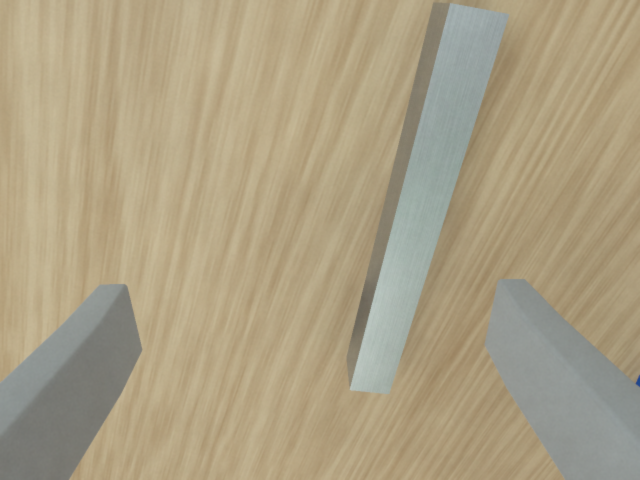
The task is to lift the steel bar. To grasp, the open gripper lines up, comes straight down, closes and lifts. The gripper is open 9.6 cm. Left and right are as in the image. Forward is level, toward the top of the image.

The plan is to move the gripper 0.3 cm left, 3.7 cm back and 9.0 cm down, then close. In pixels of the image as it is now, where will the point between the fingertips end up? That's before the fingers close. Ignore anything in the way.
(307, 263)

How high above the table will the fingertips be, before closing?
0.6 cm

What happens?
A finger hits the steel bar on the way in.
